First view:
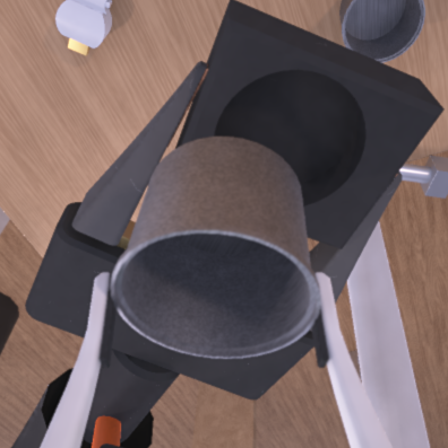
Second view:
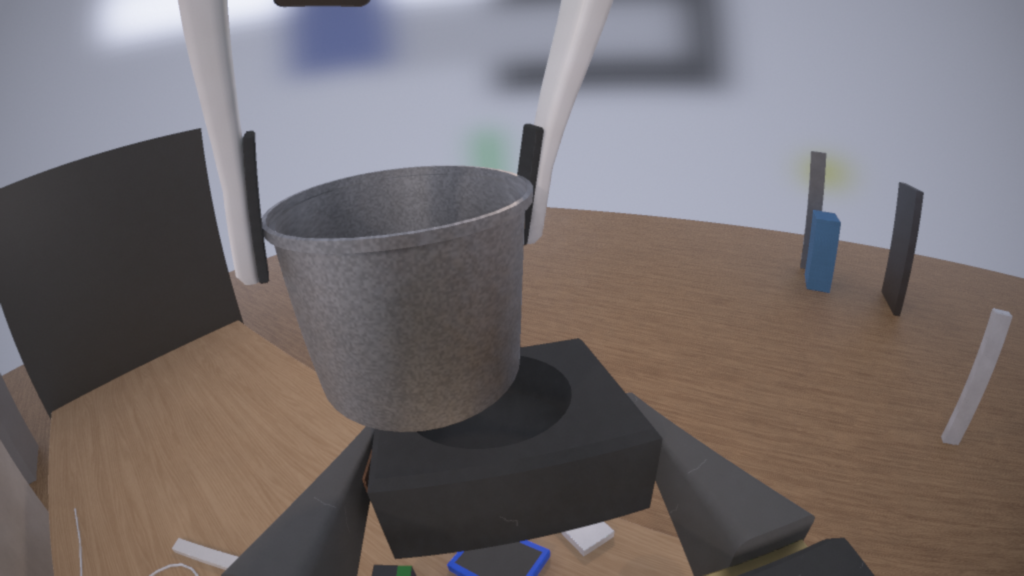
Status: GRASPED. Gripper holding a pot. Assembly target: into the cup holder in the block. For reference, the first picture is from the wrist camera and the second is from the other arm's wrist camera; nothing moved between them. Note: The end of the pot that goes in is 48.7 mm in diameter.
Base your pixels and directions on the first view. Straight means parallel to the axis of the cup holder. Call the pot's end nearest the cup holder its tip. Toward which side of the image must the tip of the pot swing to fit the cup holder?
Left
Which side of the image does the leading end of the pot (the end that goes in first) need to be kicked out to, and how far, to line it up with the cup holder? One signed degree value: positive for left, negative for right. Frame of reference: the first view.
3°
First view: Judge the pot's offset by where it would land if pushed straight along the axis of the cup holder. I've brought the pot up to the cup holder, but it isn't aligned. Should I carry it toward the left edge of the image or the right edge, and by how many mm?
The right edge, 22 mm
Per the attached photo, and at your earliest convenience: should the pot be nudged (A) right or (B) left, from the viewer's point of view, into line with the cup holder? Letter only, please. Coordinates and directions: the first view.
A
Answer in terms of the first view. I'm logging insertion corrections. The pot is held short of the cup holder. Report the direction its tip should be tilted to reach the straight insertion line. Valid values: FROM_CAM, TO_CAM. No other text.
FROM_CAM
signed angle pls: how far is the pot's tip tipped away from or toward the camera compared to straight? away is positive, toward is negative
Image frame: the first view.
-8°
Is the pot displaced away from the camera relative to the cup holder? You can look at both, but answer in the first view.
Yes
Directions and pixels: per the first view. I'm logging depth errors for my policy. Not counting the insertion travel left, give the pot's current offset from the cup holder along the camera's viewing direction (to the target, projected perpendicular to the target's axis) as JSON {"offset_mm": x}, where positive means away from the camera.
{"offset_mm": 6}
